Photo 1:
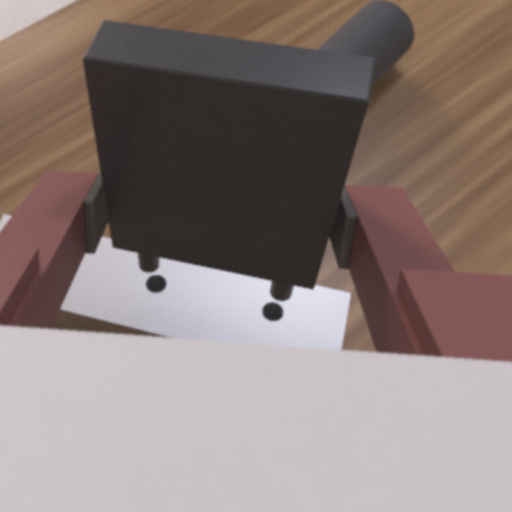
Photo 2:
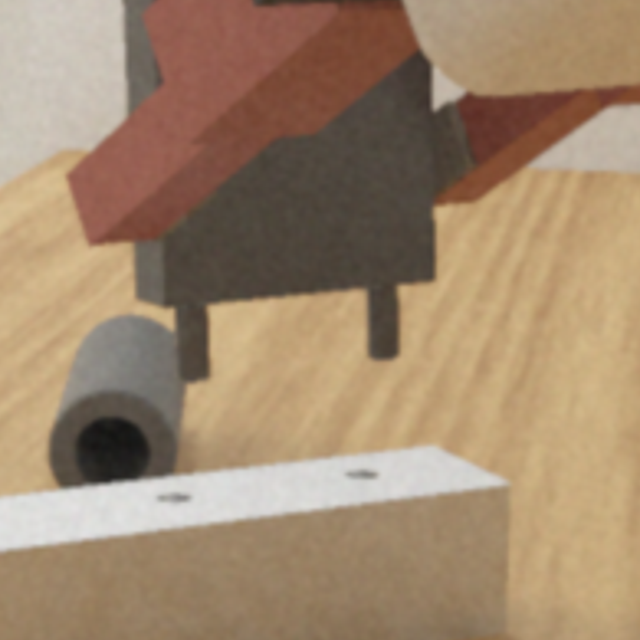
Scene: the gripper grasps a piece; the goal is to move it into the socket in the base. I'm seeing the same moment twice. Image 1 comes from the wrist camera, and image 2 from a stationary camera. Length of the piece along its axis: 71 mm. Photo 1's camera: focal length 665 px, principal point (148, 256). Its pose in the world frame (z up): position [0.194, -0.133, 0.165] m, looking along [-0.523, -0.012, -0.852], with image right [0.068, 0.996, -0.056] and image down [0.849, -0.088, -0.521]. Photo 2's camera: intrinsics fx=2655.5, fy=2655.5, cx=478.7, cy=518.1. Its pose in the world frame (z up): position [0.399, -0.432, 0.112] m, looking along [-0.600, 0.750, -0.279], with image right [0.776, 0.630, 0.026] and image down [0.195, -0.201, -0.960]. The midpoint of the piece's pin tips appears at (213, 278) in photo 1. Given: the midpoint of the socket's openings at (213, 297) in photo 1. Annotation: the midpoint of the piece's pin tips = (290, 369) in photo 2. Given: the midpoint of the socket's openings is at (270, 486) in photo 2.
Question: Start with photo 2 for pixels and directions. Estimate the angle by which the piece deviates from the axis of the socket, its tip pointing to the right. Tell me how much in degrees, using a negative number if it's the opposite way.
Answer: +2
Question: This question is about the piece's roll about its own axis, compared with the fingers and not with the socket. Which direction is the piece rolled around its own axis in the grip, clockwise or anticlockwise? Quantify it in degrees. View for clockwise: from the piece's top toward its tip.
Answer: clockwise, 10°
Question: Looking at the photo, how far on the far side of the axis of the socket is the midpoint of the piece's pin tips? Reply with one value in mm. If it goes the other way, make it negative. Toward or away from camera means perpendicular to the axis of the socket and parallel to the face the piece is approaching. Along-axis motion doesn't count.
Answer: -4.7
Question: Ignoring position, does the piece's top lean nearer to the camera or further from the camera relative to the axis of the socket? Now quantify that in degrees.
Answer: further, 3°
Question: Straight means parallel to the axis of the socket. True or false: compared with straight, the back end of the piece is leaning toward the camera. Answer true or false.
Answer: false
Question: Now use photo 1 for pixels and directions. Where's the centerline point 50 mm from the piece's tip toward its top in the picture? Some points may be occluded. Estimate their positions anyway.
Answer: (221, 142)
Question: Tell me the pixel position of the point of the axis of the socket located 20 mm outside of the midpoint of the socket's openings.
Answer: (215, 262)
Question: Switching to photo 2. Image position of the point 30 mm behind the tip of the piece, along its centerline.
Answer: (285, 186)
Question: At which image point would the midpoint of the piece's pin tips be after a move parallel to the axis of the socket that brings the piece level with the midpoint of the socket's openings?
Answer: (289, 493)
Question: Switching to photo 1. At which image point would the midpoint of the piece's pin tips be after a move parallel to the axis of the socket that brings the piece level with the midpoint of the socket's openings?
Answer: (211, 315)
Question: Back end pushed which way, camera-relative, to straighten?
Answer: Toward the camera.
